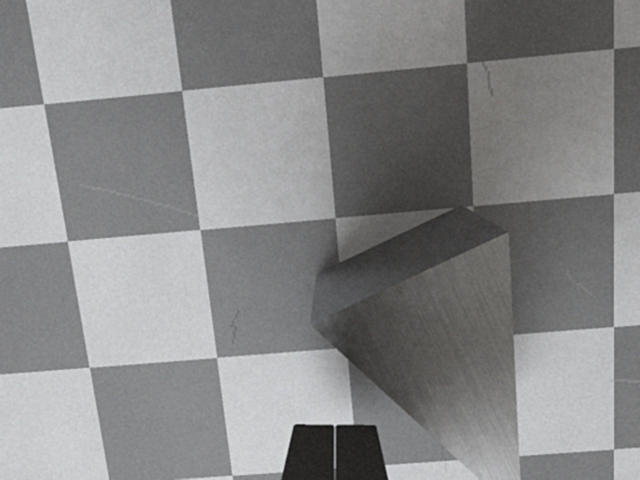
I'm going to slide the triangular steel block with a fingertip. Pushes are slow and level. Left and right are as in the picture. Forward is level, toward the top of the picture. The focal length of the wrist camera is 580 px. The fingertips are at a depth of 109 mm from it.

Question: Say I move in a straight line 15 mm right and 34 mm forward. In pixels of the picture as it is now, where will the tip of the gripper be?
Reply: [419, 301]

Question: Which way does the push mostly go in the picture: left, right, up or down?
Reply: up

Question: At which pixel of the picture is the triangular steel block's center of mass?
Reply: [430, 328]

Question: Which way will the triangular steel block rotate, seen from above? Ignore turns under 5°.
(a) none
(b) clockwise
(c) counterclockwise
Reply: b
